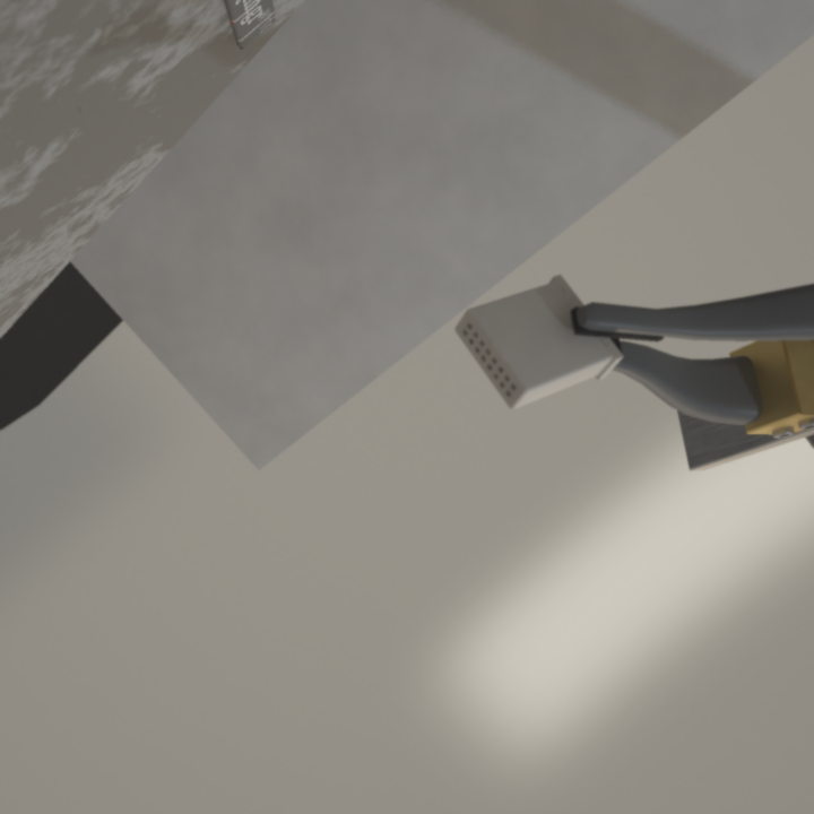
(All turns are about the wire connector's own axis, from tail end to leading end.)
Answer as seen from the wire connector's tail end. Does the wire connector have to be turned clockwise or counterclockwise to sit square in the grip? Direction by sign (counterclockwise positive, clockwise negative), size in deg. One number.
17

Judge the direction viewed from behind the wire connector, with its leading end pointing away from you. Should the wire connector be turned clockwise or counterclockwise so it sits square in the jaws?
counterclockwise

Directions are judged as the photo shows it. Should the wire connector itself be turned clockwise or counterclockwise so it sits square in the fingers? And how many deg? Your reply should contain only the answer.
clockwise, 17°

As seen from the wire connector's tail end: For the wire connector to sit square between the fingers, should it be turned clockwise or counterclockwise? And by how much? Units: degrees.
counterclockwise, 17°
